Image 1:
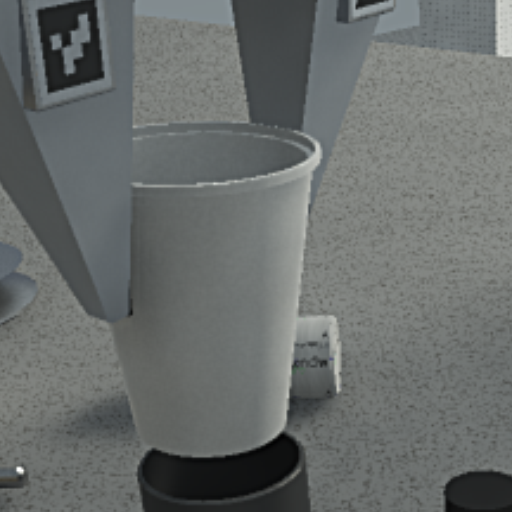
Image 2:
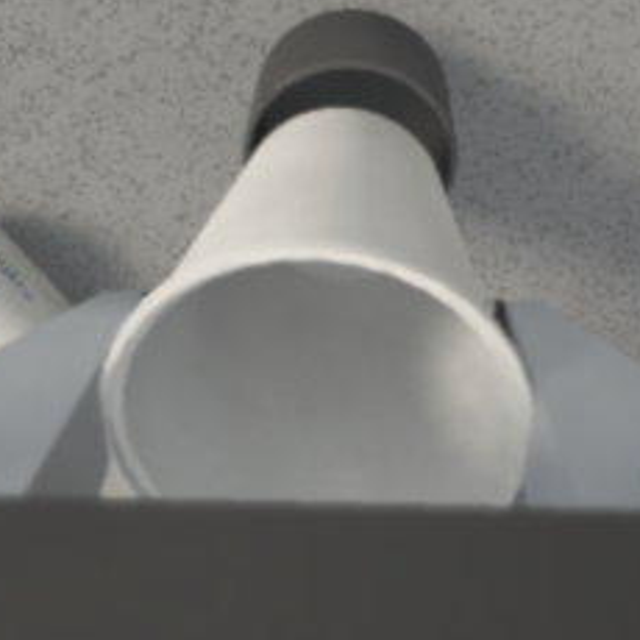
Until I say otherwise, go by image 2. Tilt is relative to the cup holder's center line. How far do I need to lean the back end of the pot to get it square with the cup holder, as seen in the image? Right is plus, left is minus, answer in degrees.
2°
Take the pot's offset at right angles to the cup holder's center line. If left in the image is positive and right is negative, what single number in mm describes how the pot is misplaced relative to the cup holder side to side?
+1 mm
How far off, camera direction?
2 mm too far from the camera.
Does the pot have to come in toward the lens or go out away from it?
in
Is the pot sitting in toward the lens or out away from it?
out
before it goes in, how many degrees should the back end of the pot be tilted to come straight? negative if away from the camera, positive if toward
-3°
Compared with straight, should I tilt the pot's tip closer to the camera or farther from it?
Closer to the camera.
